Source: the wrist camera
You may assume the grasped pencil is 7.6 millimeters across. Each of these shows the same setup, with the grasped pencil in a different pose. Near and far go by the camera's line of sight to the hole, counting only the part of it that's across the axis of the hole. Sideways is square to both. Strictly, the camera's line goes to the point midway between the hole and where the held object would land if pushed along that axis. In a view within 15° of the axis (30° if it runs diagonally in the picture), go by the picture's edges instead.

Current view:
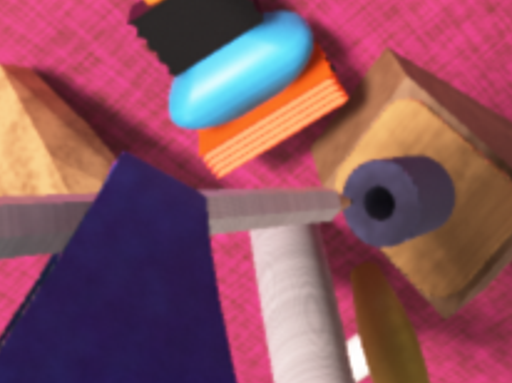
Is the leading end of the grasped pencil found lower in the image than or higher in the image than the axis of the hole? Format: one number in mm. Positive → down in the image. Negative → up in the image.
-2
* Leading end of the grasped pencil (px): (352, 201)
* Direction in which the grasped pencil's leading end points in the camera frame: [0.53, 0.16, 0.84]
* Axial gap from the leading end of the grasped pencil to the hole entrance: 11 mm

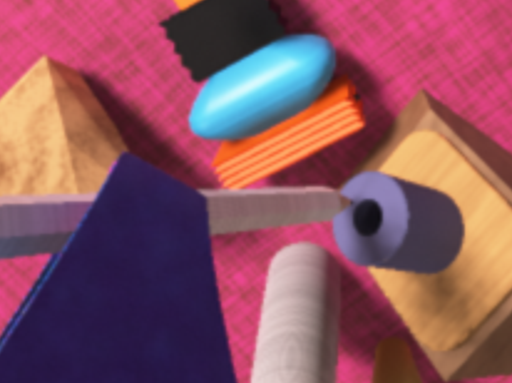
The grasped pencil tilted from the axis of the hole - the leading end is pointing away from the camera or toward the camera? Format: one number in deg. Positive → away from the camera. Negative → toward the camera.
+11
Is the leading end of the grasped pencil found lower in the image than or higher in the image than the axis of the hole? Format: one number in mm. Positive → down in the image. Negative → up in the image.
-3
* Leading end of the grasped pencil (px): (352, 201)
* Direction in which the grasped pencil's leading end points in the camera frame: [0.53, 0.16, 0.84]
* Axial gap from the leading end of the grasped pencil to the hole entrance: 2 mm

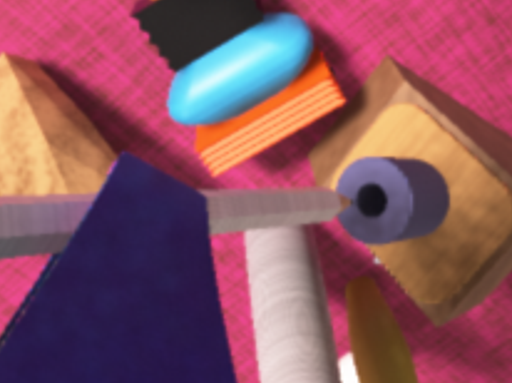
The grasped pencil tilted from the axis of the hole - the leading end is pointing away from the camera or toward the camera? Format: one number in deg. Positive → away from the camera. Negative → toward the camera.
0
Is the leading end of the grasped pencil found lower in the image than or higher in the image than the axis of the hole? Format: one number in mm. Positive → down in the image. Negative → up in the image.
0
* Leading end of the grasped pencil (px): (352, 201)
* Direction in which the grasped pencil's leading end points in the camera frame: [0.53, 0.16, 0.84]
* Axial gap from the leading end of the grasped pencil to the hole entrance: 10 mm

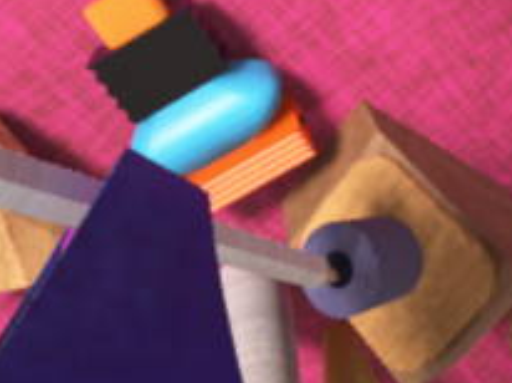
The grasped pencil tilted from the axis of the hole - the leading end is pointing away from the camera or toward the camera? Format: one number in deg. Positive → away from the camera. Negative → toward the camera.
+6
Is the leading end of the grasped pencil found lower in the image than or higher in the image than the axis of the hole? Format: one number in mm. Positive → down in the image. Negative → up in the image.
+2
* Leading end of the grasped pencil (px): (338, 278)
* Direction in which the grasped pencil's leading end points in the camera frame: [0.48, 0.40, 0.78]
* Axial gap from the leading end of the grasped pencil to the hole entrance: 2 mm
